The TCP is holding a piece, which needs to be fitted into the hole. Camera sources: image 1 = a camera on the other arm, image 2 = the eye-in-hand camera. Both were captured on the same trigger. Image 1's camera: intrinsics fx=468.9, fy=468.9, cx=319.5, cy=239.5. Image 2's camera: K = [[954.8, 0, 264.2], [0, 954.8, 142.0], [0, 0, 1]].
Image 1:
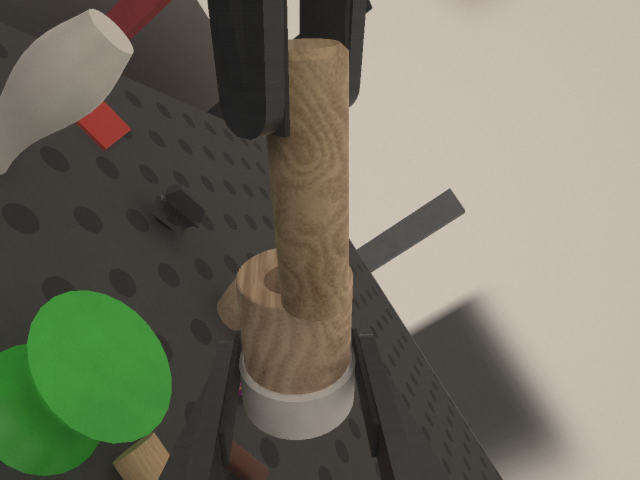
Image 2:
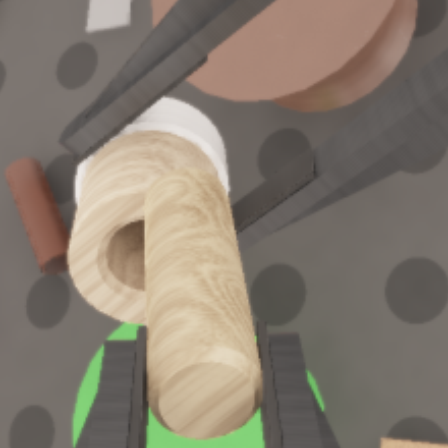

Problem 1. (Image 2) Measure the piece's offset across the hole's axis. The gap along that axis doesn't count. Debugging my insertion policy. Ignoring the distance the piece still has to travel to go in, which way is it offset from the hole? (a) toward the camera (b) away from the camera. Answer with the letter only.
a

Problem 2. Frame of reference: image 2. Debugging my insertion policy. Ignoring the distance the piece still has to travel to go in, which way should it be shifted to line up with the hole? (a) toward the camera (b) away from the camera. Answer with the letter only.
b
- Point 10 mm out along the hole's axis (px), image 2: [145, 290]
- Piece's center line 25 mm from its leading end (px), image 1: [310, 203]
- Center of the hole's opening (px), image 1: [294, 273]
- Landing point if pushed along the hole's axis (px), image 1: [315, 305]
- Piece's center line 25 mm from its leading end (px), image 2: [194, 277]
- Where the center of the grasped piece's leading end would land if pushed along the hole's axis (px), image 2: [186, 200]
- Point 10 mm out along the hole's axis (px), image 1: [293, 238]
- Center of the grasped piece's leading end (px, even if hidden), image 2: [186, 201]

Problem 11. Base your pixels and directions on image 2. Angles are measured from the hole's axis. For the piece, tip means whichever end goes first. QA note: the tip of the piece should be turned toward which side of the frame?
Right

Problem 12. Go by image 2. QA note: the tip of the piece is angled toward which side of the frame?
Left
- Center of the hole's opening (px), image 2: [147, 260]
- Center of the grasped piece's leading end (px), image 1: [315, 303]
